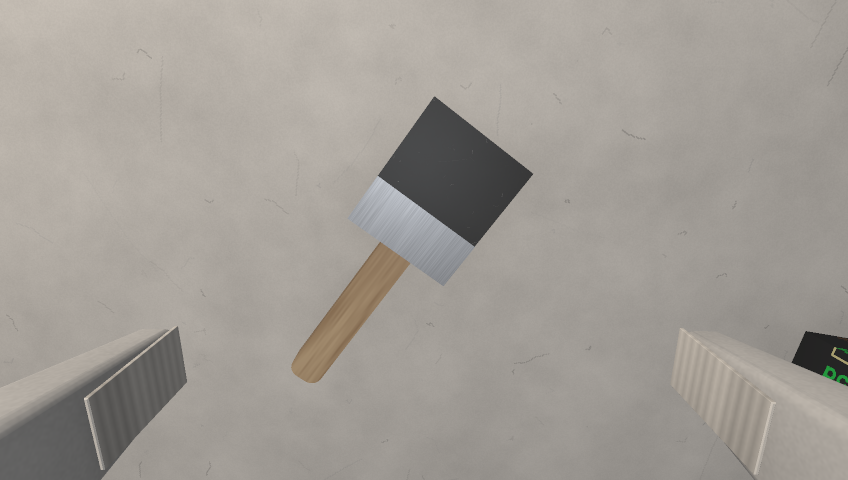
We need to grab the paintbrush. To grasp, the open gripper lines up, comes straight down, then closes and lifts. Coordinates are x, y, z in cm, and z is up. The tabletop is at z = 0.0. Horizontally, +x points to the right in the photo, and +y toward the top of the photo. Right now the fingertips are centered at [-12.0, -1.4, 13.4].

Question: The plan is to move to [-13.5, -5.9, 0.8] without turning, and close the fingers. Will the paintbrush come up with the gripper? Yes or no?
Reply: Yes
